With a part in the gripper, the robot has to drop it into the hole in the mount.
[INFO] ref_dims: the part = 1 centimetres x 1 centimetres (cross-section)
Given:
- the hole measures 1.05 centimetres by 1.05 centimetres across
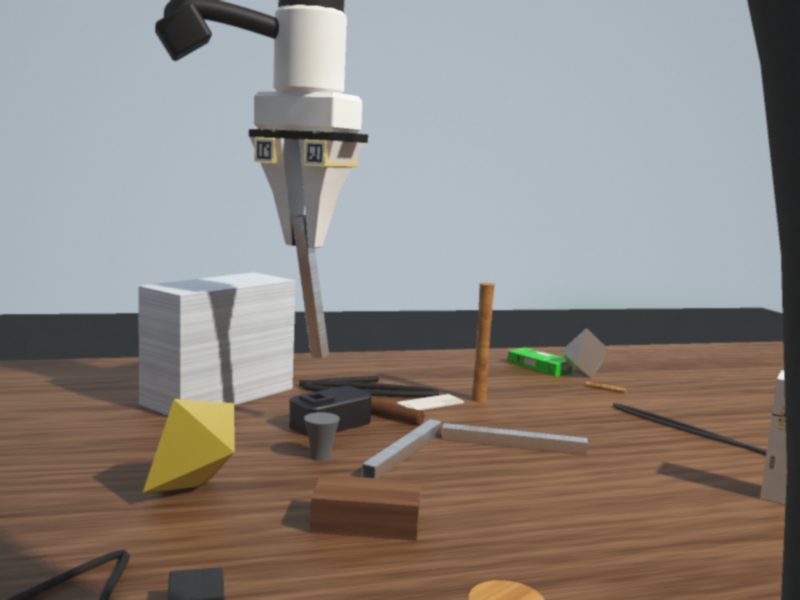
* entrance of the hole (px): (316, 396)
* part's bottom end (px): (320, 356)
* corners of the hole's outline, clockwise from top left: (307, 396), (318, 393), (326, 397), (315, 399)
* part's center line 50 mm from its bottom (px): (311, 291)
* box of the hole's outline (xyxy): [307, 393, 326, 399]
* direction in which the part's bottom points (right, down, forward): [0.11, 0.97, 0.23]
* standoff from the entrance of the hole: 30.8 mm
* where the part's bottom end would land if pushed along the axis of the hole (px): (318, 396)
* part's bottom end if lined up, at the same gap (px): (318, 356)

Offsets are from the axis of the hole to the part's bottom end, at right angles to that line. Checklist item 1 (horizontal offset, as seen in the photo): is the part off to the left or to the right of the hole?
Right

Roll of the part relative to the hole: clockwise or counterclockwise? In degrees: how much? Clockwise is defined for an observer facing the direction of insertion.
Unclear from this view: probably between 2° counterclockwise and 37° counterclockwise. I'd look again from closer, or from another side.

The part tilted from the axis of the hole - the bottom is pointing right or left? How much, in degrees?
right, 9°

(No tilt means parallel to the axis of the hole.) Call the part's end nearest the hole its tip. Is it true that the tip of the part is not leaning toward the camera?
Yes

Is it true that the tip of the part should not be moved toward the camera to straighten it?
No

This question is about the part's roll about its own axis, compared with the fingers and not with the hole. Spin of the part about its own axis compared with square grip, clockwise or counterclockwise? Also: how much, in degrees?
Hard to tell from this view: somewhere between 27° clockwise and 8° counterclockwise. A closer look or another angle would help.

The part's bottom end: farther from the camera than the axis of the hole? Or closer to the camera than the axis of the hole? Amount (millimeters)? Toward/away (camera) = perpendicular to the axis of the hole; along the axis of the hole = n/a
Can't tell exactly from this view: probably between 4.0 mm closer and 7.0 mm farther. I'd look again from closer, or from another side.
